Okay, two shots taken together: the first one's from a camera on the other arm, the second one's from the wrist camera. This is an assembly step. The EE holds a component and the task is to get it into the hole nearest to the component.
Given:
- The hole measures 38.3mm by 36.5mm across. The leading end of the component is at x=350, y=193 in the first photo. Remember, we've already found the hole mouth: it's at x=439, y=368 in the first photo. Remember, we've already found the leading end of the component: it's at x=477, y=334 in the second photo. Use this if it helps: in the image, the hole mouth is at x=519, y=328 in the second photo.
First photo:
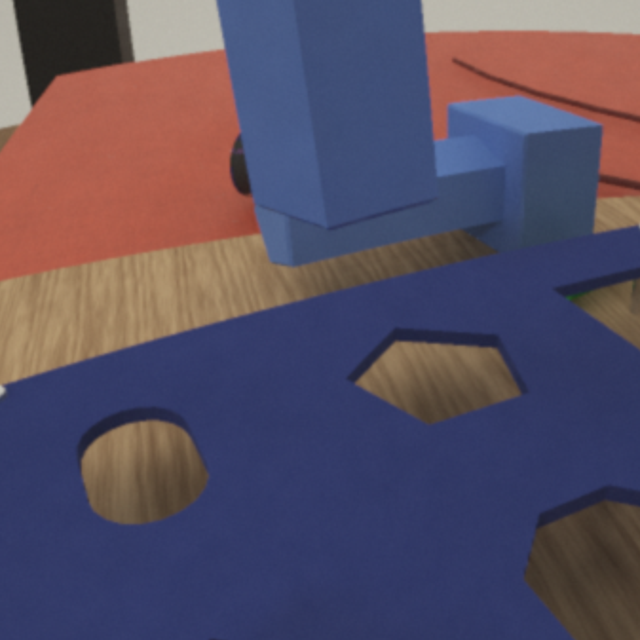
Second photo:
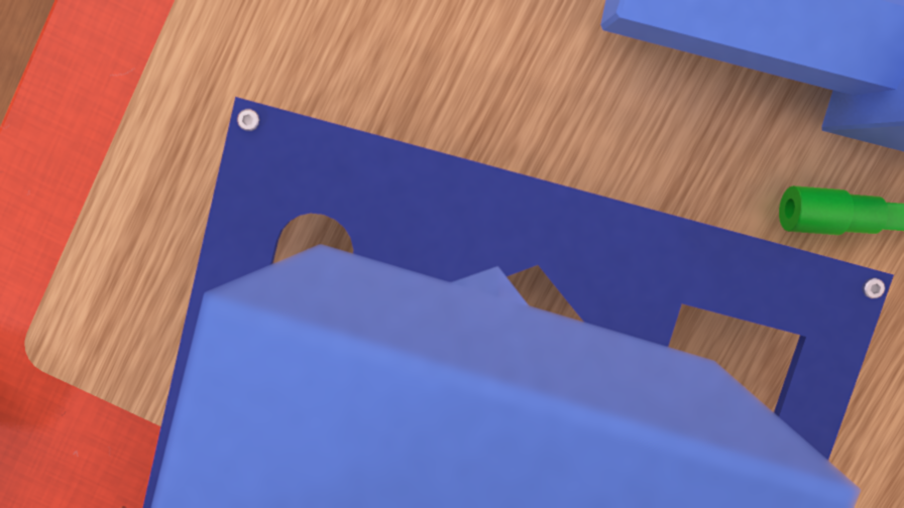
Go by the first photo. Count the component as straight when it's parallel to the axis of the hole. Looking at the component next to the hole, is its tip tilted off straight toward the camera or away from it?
Its tip is tilted off away from the camera.
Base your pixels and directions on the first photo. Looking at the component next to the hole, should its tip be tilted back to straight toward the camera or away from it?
Its tip should be tilted back toward the camera.
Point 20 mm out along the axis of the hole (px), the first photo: x=441, y=284
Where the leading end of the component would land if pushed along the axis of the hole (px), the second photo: x=470, y=300
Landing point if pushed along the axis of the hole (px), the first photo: x=359, y=378
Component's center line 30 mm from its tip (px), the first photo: x=329, y=34
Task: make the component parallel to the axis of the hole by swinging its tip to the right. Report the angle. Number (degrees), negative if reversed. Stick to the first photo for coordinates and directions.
-4
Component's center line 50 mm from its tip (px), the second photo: x=469, y=402
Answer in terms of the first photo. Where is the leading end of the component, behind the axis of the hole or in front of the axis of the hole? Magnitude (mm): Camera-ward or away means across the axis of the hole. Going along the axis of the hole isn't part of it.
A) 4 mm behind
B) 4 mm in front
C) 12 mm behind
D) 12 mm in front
B
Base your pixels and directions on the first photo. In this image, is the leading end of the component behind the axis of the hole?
No
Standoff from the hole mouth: 41 mm
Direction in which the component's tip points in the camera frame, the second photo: [0.06, -0.11, 0.99]
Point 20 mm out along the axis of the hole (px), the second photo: x=527, y=346
